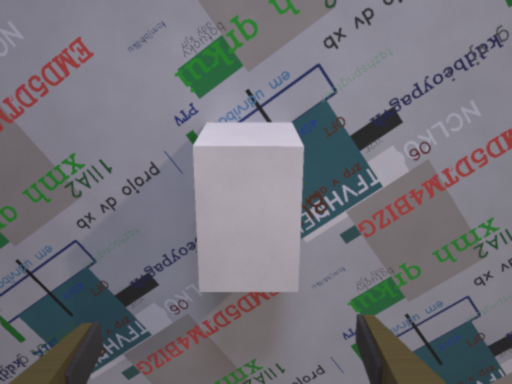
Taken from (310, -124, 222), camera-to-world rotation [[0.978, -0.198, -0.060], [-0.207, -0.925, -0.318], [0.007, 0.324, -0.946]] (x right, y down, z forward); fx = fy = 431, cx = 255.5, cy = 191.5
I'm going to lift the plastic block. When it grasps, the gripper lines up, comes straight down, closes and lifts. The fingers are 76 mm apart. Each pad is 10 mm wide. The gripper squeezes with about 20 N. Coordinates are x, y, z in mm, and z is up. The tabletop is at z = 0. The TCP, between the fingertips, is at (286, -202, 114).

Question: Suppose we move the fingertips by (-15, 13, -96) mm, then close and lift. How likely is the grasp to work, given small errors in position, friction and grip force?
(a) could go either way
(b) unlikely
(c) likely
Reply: b

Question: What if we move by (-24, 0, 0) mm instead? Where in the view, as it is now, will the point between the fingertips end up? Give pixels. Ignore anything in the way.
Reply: (151, 344)

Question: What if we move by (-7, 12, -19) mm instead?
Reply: (204, 269)

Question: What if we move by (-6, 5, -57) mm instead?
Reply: (219, 237)

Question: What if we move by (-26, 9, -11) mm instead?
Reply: (143, 300)

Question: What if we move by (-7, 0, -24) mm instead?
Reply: (213, 291)

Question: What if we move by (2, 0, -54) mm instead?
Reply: (240, 248)

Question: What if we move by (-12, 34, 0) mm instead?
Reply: (158, 238)
